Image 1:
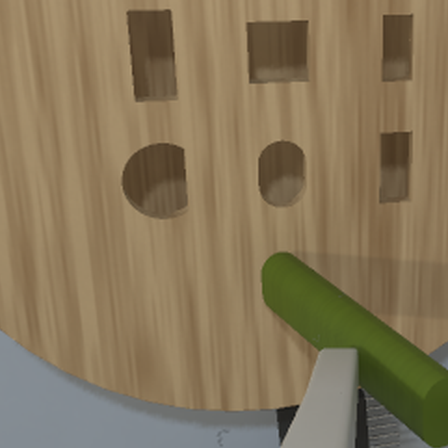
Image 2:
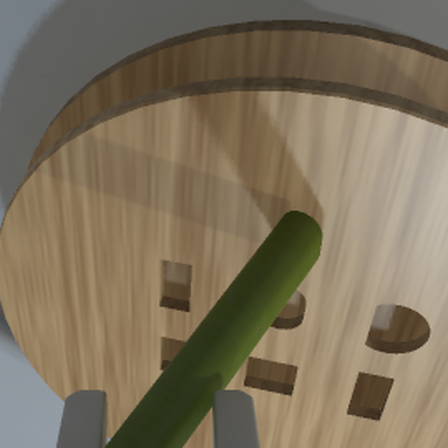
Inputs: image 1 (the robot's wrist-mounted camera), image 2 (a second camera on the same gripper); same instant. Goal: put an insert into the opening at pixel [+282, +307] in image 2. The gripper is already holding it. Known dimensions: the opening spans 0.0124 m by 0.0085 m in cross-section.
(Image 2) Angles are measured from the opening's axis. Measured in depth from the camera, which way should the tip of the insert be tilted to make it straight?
Away from the camera
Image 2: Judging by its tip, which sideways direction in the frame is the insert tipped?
Right
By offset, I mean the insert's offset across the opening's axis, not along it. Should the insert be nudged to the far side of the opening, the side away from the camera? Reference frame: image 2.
Yes
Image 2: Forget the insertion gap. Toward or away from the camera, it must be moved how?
Away from the camera
